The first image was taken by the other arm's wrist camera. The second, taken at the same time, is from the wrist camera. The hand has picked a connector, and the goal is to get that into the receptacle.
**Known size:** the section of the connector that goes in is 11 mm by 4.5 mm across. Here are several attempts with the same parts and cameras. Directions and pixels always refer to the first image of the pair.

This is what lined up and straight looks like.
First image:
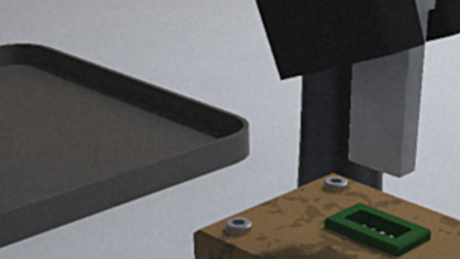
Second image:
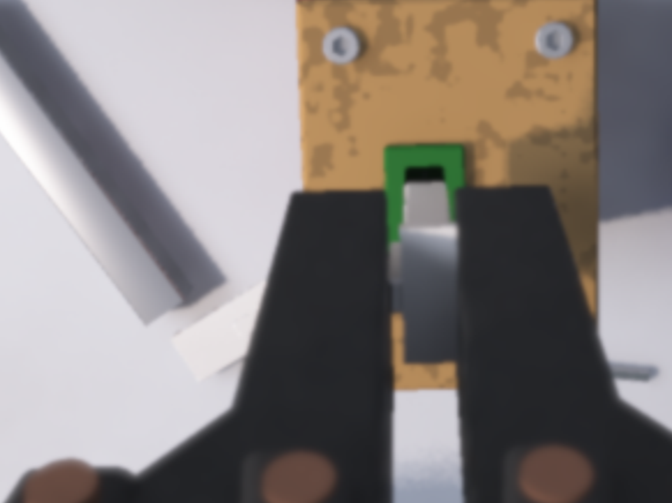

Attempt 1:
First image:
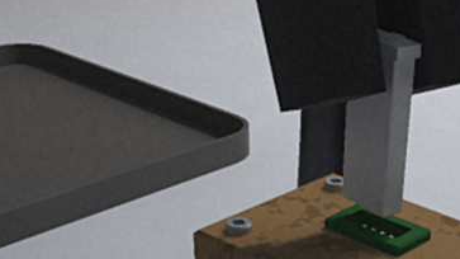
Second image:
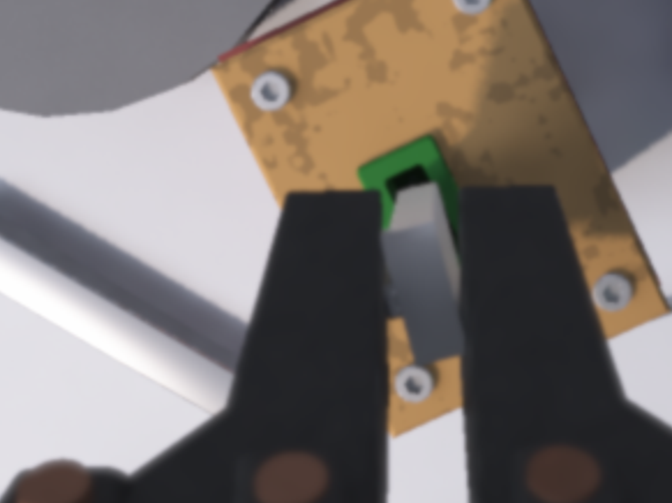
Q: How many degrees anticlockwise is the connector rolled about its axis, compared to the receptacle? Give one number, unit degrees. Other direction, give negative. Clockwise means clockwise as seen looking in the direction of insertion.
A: -10.6
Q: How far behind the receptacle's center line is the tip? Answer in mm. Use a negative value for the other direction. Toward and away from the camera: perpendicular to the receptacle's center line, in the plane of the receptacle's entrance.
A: 1
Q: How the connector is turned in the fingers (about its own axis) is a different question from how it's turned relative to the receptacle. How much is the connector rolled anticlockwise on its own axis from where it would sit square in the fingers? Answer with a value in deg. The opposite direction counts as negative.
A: 13.5
